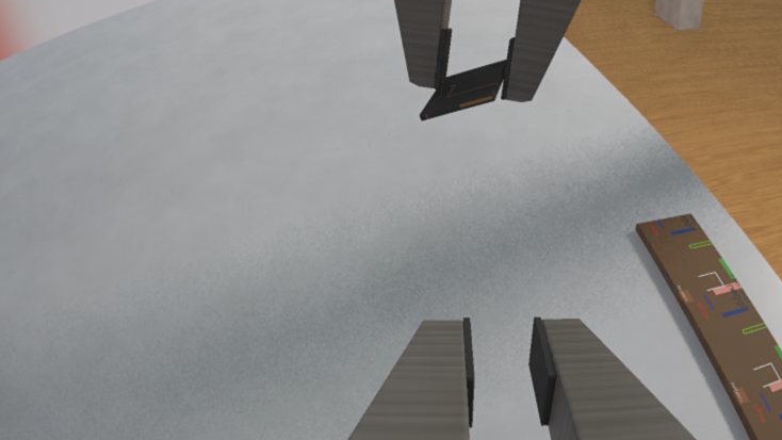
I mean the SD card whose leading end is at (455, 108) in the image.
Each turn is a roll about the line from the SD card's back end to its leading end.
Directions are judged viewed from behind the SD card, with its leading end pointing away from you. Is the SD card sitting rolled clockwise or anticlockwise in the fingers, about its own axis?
Clockwise
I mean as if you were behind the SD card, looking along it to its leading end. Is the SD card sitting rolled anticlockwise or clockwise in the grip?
Clockwise
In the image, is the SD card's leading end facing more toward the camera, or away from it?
Toward
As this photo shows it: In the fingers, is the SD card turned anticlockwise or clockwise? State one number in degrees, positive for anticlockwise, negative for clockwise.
27
